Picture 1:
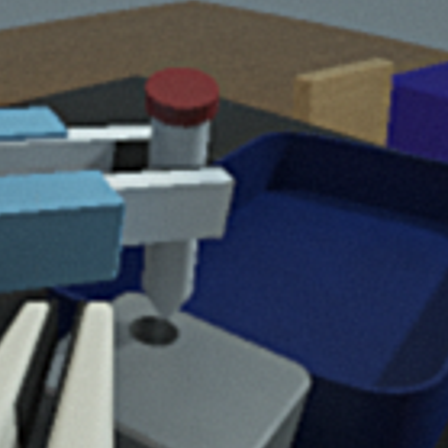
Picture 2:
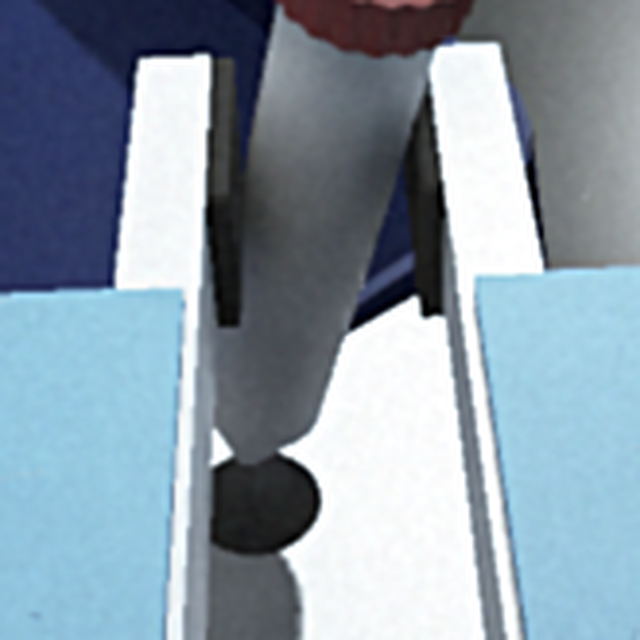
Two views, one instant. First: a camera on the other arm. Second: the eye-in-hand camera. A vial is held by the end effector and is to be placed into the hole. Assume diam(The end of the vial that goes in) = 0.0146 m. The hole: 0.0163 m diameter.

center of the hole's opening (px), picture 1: (153, 330)
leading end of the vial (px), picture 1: (165, 315)
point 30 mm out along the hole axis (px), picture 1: (167, 249)
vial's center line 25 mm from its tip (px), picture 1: (169, 259)
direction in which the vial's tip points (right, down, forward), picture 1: [-0.05, 0.68, 0.73]
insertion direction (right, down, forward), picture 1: [-0.14, 0.83, 0.53]
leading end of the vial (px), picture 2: (247, 452)
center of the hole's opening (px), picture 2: (257, 501)
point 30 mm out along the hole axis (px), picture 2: (241, 325)
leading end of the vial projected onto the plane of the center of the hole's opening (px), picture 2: (249, 478)
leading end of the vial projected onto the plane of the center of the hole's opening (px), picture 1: (163, 327)

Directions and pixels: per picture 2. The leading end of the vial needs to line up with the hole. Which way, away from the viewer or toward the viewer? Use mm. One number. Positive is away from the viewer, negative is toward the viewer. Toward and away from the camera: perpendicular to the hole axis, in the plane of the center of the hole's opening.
-3.8

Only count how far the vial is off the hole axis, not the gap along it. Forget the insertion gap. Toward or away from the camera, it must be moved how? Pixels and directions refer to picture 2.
Toward the camera

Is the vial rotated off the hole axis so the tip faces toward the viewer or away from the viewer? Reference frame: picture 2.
away

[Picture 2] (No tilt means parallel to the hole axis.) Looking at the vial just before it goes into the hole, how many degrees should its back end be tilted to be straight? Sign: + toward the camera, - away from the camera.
-12°

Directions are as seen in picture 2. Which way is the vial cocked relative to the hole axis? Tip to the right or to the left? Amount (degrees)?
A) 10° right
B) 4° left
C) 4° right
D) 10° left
D

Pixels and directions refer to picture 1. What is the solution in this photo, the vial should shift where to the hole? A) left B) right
A

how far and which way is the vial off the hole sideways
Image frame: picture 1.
2.7 mm right
